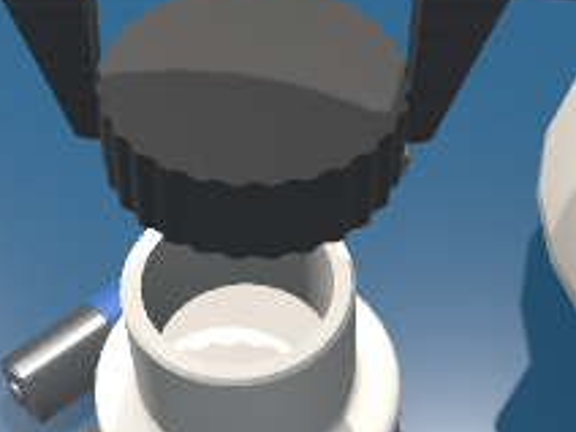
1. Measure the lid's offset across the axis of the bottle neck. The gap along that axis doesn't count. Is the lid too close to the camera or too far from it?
Too far
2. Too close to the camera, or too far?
Too far.
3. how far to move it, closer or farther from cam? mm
closer, 2.0 mm
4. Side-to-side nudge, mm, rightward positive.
-3.2 mm
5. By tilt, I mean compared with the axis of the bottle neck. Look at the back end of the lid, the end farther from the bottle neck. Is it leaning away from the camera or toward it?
Away
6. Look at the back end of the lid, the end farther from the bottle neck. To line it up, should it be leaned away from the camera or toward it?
Toward it
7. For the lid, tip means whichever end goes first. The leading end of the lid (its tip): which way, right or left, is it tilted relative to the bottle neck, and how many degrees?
Left, 3°
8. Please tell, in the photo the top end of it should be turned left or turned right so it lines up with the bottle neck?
left
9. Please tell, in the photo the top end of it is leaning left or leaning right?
right
